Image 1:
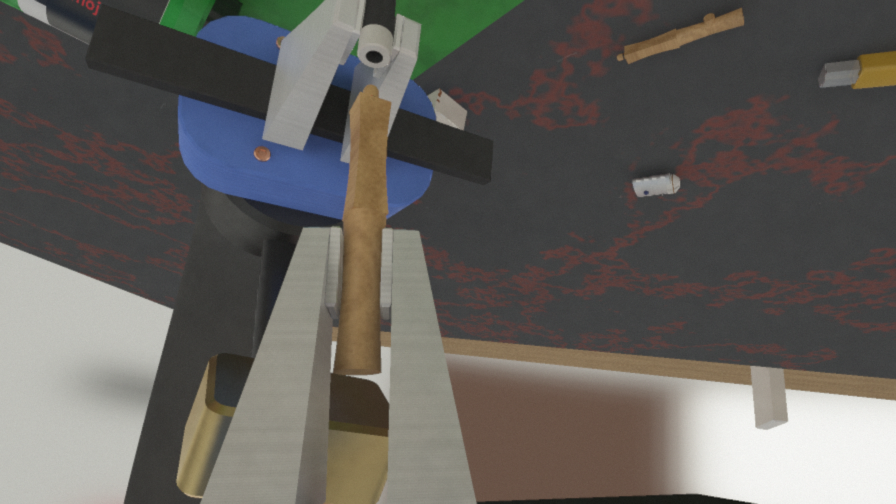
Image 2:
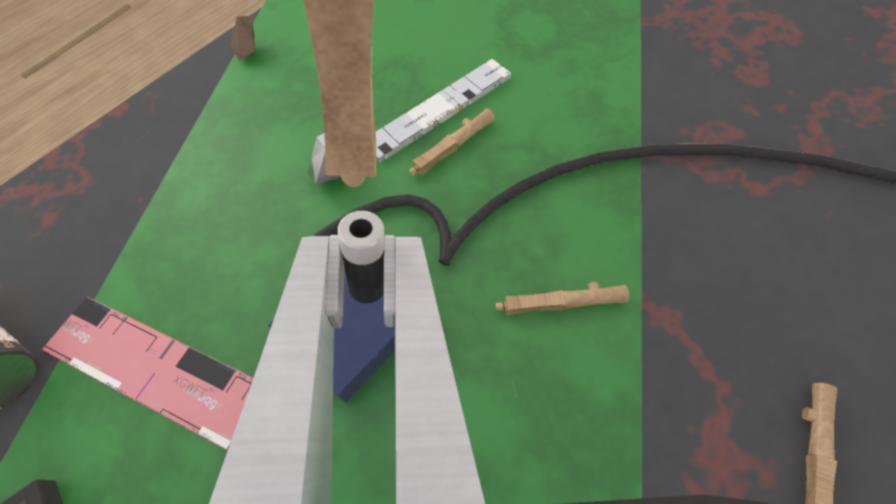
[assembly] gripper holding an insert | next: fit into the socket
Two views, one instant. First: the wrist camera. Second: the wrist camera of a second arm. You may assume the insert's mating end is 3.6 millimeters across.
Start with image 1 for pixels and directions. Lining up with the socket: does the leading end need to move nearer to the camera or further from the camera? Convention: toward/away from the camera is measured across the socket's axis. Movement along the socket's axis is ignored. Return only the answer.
Further
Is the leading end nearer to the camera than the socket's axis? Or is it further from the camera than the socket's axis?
Nearer
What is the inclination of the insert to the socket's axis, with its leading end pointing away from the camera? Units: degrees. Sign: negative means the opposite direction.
1.7
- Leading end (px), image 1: (371, 88)
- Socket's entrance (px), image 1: (374, 57)
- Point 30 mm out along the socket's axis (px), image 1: (363, 166)
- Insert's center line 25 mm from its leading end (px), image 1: (366, 185)
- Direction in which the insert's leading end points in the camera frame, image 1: [-0.02, -0.93, 0.37]
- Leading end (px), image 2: (353, 180)
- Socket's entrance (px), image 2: (360, 228)
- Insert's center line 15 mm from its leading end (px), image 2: (348, 104)
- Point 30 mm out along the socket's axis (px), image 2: (346, 93)
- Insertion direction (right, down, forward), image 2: [-0.10, 0.51, 0.85]
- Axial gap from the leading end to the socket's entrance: 11.0 mm
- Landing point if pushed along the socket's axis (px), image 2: (358, 219)
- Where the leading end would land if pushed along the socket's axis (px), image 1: (374, 50)
